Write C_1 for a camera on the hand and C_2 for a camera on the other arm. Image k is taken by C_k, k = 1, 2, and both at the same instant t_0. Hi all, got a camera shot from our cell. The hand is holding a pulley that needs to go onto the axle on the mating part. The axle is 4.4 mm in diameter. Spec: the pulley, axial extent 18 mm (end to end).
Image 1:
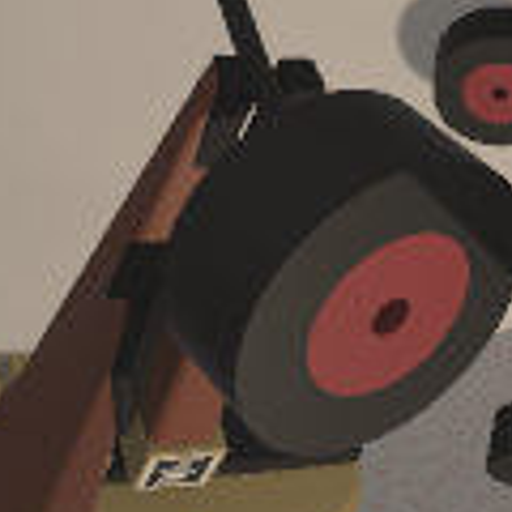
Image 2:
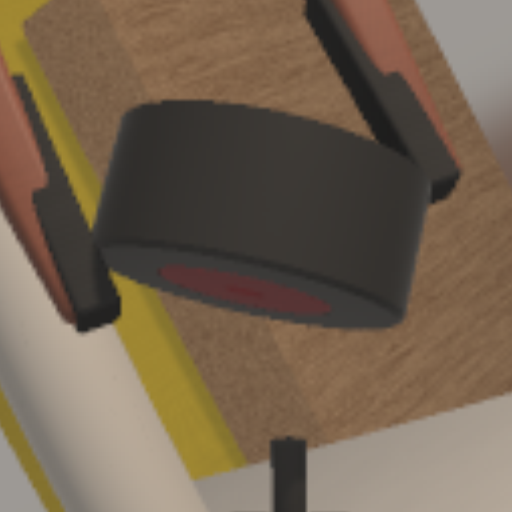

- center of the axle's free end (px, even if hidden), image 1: [290, 159]
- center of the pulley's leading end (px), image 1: [304, 234]
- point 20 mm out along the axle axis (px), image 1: [332, 273]
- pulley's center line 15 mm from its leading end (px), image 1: [375, 302]
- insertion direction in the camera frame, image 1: [-0.31, -0.64, 0.70]
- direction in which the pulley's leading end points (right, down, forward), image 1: [-0.58, -0.39, 0.71]
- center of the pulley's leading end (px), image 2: [244, 291]
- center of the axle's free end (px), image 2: [288, 441]
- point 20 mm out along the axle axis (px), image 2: [286, 284]
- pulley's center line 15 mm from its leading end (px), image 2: [269, 181]
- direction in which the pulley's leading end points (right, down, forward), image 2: [-0.21, 0.96, -0.19]
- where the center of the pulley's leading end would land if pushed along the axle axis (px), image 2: [246, 430]
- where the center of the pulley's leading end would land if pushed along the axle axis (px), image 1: [265, 128]
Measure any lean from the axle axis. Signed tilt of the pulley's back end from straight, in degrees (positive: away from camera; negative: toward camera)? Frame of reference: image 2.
+17°
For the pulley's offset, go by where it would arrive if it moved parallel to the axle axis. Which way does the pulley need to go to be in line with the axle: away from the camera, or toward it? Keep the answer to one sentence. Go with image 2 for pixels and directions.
It needs to go toward the camera.
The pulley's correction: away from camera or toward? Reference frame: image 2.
Toward the camera.
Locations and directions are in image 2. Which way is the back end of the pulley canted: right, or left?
It's canted right.
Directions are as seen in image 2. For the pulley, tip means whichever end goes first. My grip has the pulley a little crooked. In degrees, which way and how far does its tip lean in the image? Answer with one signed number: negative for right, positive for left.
13°
